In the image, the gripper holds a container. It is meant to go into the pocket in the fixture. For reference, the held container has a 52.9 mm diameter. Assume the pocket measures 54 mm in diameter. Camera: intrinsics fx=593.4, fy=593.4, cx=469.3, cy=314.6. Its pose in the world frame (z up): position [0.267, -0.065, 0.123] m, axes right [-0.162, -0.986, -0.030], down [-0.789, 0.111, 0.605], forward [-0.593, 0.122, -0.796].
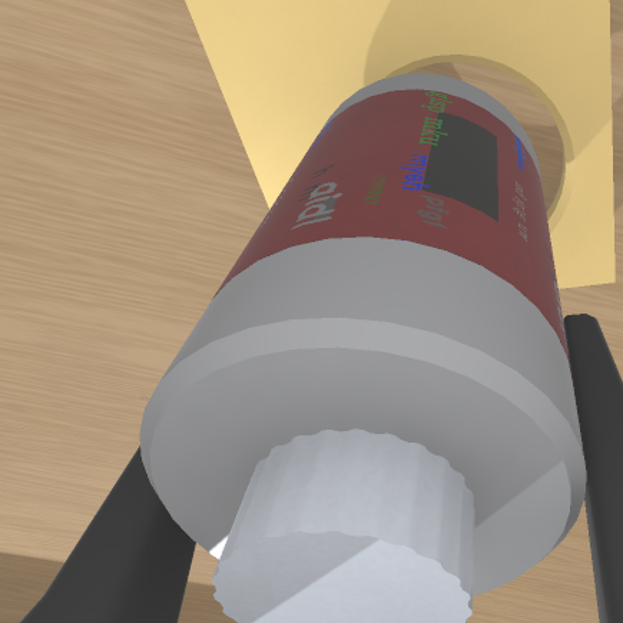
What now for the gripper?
Shift the container 6.9 mm right and 0.7 mm away from the camera. Then push it straight in.
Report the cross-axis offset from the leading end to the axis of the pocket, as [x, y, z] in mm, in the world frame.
[-2.9, -6.3, 0.0]
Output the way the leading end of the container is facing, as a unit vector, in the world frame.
[0.00, 0.00, -1.00]
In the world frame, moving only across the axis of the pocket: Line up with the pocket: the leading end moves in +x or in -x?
-x
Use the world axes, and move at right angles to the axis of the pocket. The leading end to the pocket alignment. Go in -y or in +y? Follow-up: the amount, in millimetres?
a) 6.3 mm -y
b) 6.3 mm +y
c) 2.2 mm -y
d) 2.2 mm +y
a
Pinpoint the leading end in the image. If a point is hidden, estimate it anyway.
(427, 188)
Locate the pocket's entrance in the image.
(457, 177)
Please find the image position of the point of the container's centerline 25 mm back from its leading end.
(416, 242)
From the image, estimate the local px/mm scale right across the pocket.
4.0
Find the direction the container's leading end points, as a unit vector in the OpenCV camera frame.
[0.03, -0.60, 0.80]
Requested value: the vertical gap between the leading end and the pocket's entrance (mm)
10.4
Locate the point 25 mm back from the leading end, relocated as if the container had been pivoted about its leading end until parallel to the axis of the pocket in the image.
(416, 242)
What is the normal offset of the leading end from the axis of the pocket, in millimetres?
6.9
